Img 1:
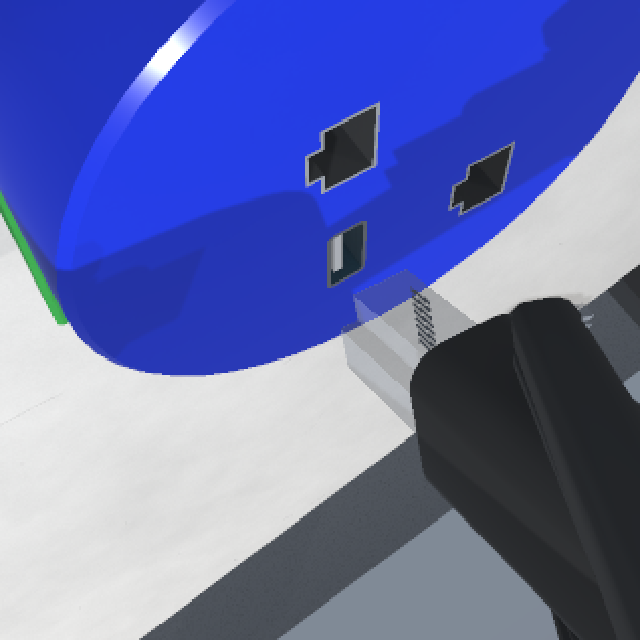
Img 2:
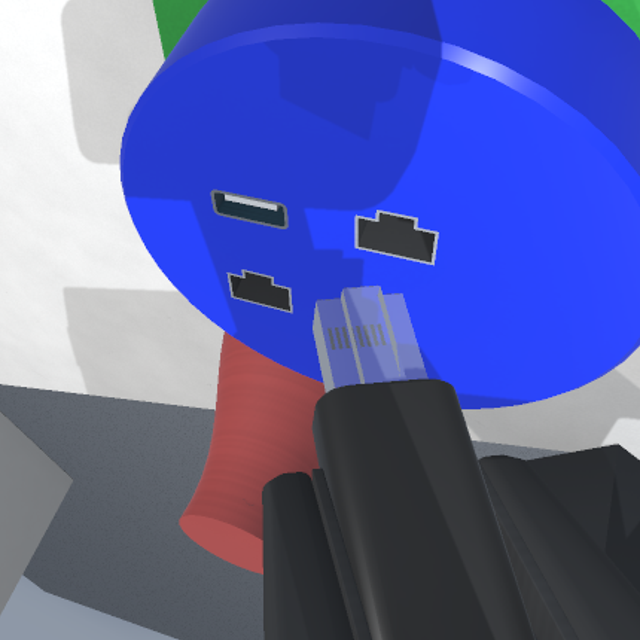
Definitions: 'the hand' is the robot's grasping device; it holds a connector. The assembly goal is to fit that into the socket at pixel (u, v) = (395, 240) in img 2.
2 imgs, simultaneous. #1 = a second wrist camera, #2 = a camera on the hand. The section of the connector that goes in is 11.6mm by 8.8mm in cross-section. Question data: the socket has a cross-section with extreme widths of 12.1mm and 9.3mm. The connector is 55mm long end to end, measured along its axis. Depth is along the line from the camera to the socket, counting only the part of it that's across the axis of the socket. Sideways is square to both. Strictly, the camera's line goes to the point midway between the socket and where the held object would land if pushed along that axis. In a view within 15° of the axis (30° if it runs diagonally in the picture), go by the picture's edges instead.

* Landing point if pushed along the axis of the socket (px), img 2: (396, 201)
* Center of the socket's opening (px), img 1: (349, 149)
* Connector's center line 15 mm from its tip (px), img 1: (471, 398)
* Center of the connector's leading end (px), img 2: (356, 309)
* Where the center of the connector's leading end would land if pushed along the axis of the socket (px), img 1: (285, 183)
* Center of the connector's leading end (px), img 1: (386, 325)

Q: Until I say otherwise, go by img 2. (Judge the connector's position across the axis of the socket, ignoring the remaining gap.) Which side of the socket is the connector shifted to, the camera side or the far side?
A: The camera side, 9 mm.

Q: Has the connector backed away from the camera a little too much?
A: No
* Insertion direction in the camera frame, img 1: [-0.50, -0.69, 0.53]
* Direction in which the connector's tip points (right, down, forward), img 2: [-0.06, -0.78, 0.62]

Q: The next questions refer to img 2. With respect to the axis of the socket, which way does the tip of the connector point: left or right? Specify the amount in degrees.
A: 27.6° left

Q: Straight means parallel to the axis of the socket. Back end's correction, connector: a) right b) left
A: b
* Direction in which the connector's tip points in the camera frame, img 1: [-0.44, -0.33, 0.84]

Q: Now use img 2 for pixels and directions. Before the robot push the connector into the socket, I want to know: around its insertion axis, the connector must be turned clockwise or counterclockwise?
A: Counterclockwise

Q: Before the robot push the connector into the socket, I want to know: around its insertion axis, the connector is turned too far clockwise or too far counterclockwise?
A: Too far clockwise
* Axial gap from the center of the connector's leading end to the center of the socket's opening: 21 mm
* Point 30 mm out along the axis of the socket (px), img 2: (339, 394)
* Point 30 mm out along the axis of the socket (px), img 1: (503, 347)

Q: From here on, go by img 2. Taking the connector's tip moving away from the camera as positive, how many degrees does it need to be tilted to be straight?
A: -3.5°

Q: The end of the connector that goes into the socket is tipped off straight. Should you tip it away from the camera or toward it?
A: toward
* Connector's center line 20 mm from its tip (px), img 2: (389, 443)

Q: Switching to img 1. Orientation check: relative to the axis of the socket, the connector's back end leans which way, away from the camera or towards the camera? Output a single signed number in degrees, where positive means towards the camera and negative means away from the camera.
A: 25.9

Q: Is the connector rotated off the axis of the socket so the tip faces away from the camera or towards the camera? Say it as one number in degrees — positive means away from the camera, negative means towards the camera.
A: 25.9

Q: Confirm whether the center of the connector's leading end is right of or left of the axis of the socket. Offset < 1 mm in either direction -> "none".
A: Left
